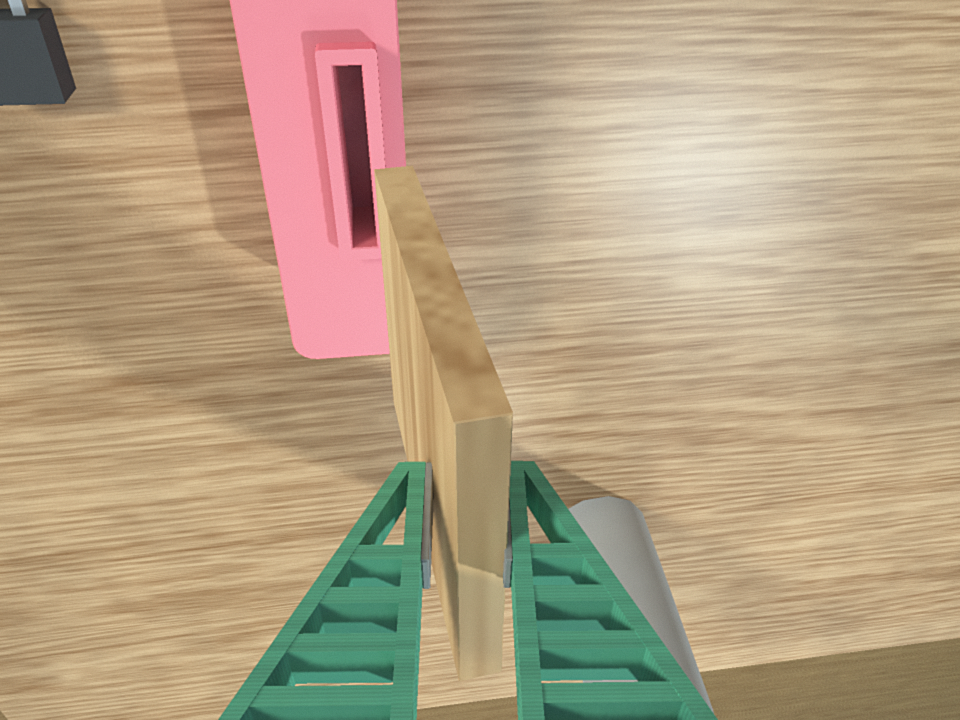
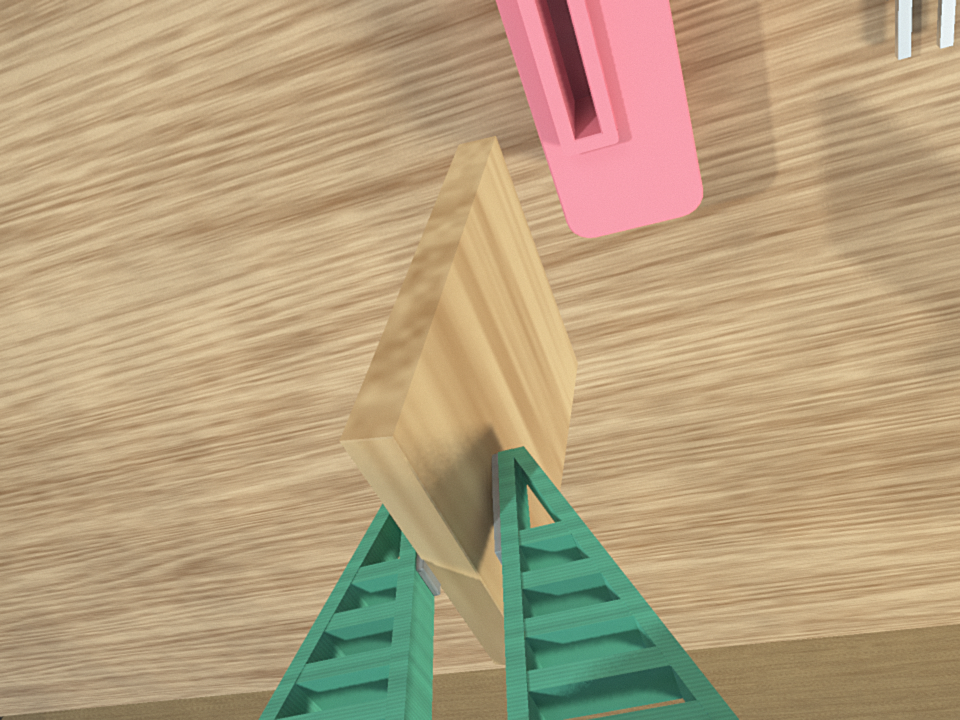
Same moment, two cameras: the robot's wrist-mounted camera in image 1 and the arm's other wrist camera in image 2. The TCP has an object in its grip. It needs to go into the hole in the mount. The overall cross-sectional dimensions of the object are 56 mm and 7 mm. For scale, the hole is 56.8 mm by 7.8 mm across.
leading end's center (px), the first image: x=402, y=296
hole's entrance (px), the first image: x=356, y=164
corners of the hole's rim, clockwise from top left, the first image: x=332, y=66, x=361, y=65, x=377, y=247, x=352, y=248
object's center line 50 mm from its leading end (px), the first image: x=453, y=473
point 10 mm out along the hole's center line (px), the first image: x=356, y=179
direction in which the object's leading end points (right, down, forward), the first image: [-0.24, -0.61, 0.76]
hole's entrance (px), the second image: x=561, y=41
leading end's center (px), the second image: x=524, y=264
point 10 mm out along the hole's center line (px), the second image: x=561, y=56
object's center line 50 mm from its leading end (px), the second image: x=477, y=465
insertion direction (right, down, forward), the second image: [0.08, -0.67, 0.74]
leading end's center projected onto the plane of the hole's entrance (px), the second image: x=537, y=87
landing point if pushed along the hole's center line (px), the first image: x=387, y=129
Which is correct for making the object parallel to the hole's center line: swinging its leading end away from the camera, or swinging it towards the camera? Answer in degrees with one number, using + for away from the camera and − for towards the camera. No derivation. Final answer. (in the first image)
-1
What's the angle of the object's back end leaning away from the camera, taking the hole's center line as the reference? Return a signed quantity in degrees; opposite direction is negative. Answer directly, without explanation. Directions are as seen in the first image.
-1
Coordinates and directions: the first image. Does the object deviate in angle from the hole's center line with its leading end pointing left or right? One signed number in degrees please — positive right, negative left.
-6
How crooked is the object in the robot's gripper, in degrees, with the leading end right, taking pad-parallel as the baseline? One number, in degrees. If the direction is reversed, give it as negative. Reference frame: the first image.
-13
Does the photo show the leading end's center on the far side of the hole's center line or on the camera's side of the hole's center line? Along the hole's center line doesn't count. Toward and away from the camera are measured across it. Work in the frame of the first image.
camera's side
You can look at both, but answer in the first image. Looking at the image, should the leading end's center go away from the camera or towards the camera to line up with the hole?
away
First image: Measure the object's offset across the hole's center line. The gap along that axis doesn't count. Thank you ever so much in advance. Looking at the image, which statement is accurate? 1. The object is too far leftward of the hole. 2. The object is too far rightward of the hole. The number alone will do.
2
